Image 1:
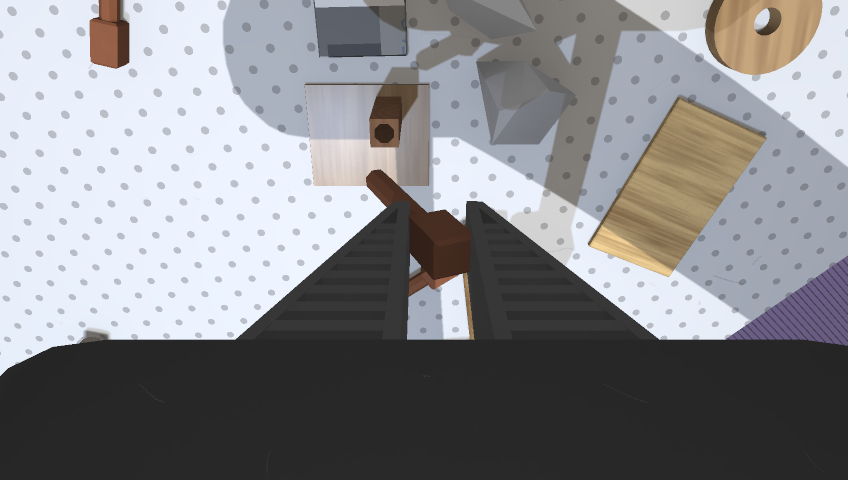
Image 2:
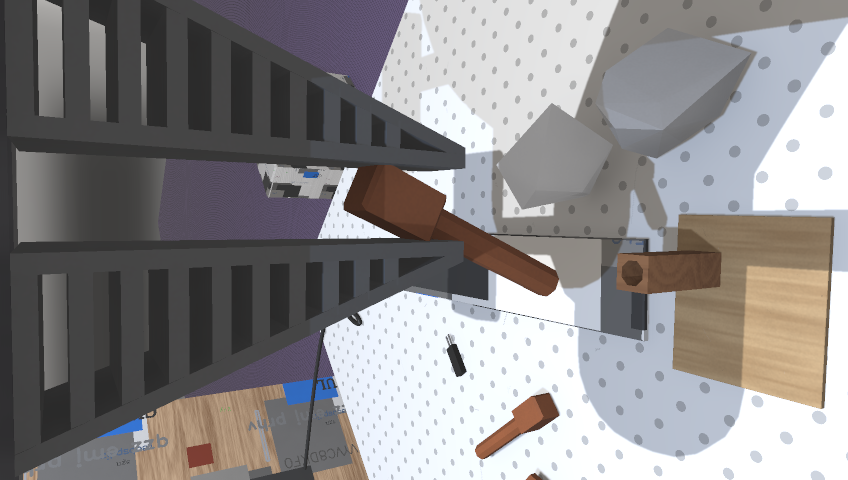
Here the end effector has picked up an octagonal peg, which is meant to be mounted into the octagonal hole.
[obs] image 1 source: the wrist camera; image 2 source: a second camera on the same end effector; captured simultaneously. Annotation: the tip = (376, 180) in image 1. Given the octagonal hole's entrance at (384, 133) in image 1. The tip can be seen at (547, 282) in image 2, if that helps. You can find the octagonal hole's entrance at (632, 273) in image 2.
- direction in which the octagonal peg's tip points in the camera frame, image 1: [-0.40, -0.42, 0.81]
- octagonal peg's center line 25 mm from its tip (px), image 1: (404, 208)
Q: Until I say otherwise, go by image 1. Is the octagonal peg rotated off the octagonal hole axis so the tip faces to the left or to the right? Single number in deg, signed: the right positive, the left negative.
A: -23
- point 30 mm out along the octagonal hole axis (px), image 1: (378, 158)
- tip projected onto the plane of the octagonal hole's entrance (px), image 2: (644, 275)
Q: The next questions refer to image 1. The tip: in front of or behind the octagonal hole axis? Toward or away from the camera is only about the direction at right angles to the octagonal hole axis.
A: behind
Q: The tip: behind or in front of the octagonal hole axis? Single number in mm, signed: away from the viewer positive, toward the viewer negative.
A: 4
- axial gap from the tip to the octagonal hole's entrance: 39 mm
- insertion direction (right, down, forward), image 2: [0.85, -0.02, 0.53]
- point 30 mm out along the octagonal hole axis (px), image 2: (560, 278)
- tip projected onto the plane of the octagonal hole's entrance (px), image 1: (383, 143)
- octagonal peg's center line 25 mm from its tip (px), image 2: (477, 246)
